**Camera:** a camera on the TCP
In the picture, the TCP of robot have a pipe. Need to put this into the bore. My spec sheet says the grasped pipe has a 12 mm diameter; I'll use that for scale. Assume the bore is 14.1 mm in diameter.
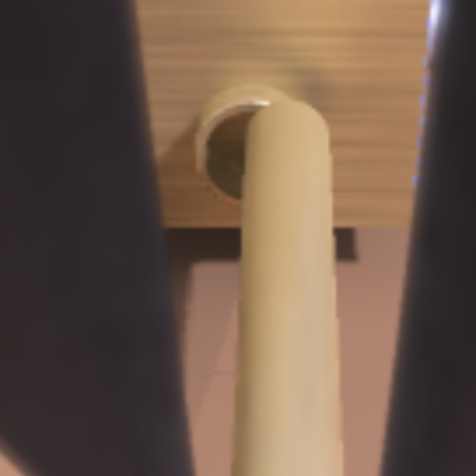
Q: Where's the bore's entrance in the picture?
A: (251, 158)
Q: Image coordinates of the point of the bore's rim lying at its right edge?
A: (299, 159)
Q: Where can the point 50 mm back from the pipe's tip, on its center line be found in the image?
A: (287, 360)
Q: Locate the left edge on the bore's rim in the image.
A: (203, 156)
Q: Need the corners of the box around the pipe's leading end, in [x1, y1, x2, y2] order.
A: [245, 100, 329, 178]
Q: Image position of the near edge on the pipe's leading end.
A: (288, 99)
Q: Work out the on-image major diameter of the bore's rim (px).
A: 96 px
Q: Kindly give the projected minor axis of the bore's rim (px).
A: 89 px
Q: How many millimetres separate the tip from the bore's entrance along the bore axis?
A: 1.7 mm
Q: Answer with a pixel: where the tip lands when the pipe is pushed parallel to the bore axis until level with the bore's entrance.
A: (287, 134)
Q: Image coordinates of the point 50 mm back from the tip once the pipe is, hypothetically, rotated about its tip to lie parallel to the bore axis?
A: (287, 360)
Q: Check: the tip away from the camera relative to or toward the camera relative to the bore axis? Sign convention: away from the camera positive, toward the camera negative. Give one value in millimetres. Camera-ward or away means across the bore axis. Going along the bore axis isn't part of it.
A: -3.8
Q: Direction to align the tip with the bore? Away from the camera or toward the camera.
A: Away
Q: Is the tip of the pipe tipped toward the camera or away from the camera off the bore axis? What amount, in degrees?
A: 0°
